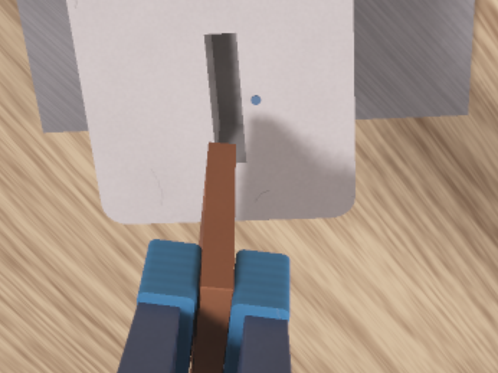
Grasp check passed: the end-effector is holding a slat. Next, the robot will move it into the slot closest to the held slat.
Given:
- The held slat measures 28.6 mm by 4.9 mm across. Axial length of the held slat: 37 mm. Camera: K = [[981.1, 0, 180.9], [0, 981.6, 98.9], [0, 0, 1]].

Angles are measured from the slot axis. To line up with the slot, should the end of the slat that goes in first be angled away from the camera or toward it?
away
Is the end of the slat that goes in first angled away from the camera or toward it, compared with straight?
toward
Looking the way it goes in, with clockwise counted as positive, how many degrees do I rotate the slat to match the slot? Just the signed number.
-9.5
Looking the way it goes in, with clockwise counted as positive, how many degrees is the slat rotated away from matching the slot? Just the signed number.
+9.5
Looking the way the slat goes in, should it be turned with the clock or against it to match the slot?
Against it
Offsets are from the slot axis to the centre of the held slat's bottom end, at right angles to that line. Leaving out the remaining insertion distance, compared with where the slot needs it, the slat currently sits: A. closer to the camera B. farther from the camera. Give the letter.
B
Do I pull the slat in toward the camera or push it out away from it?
Pull it in toward the camera, 12 mm.
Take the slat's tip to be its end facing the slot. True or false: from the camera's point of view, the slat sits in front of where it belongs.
False
